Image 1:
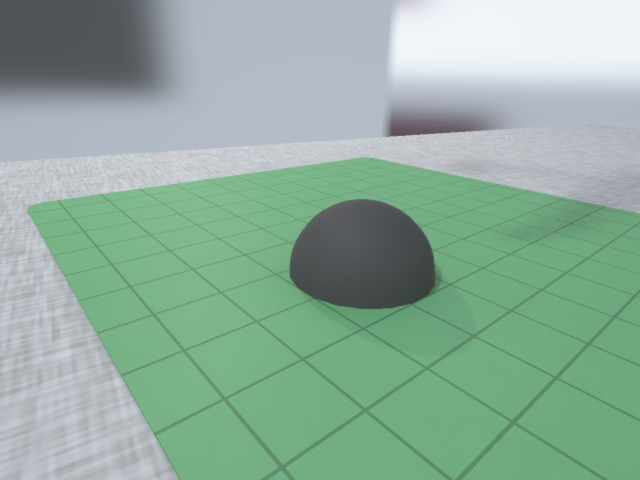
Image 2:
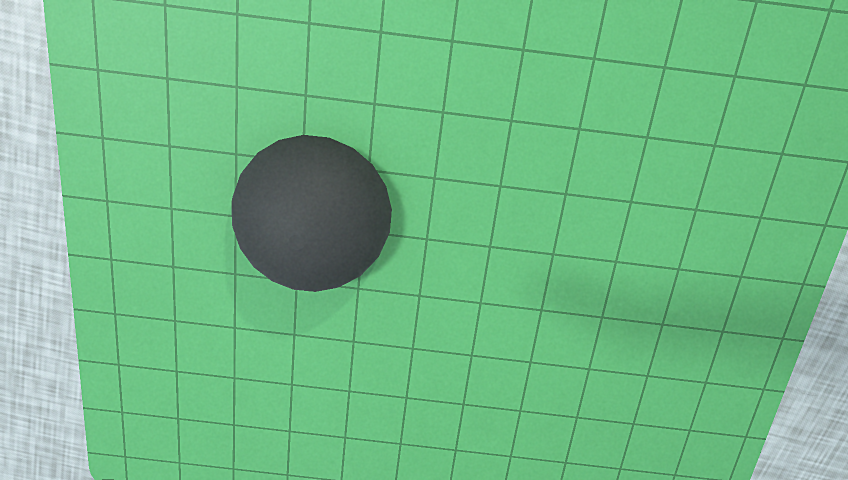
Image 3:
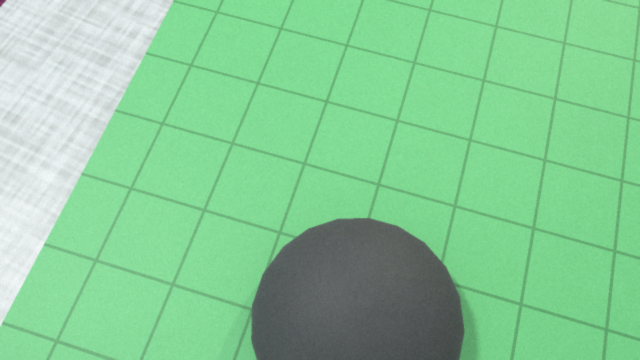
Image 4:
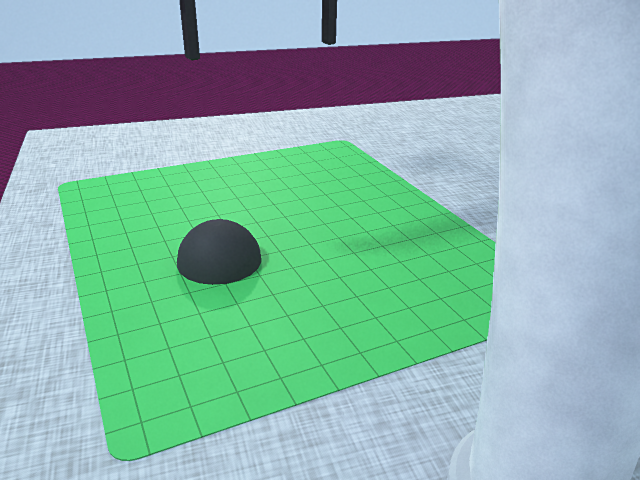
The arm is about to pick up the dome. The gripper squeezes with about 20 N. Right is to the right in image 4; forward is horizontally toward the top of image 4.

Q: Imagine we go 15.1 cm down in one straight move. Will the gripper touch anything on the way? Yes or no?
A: Yes
